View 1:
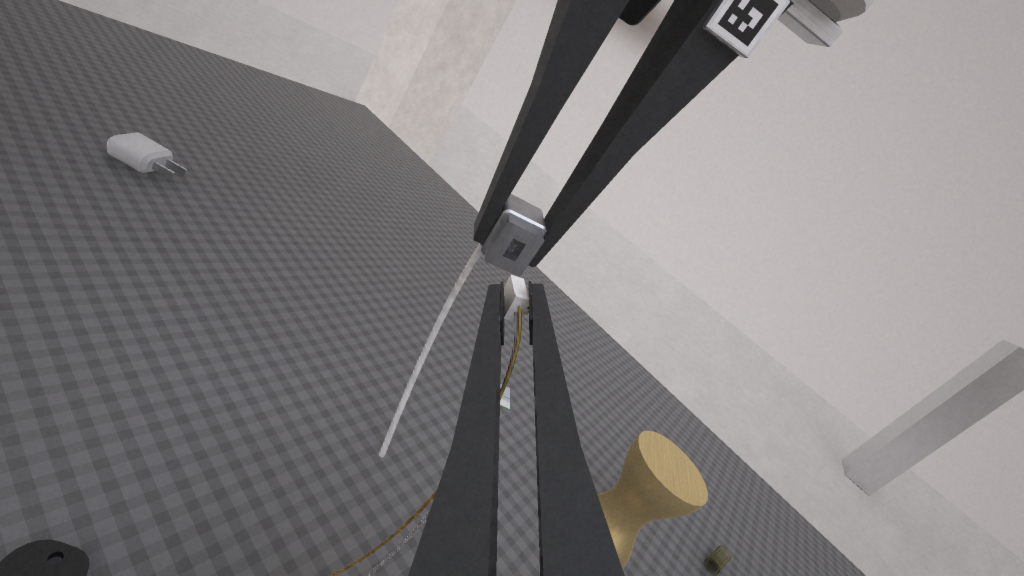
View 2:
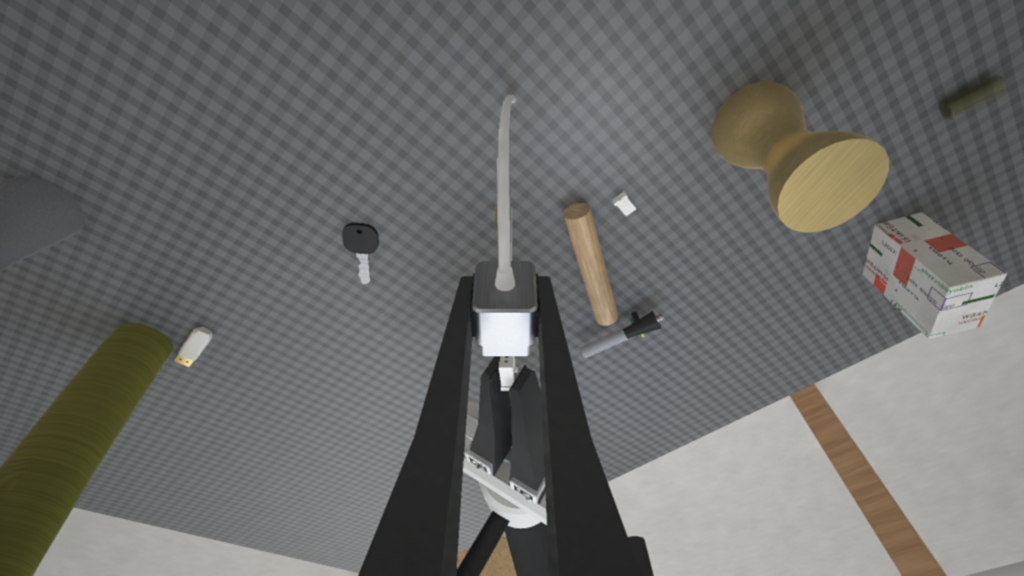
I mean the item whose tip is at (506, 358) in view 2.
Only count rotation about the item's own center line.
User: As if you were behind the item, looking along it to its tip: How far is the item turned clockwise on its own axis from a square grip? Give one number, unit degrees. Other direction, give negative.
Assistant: 27
